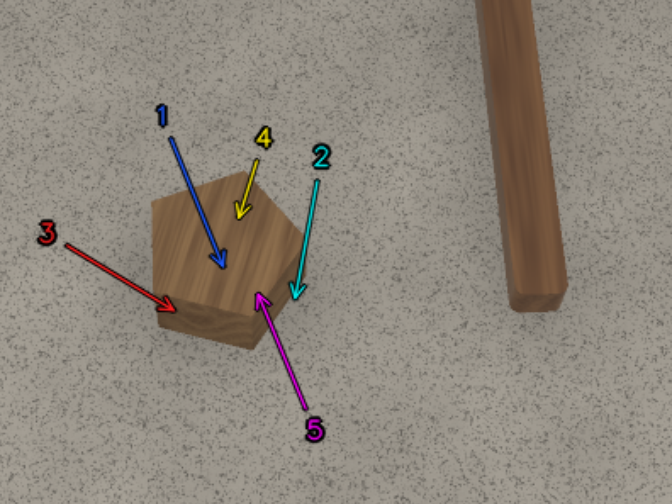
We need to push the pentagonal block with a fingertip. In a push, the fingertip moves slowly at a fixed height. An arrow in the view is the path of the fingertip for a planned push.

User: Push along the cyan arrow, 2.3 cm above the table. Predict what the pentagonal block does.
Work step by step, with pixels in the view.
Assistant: The push goes from (317, 180) to (295, 297).
In the view, it goes mostly down.
The center of mass is at (222, 261).
The push's line passes right of the center of mass.
Pushing down, right of the center of mass, turns it clockwise.
Answer: It slides, and turns clockwise by about 35° (seen from above).
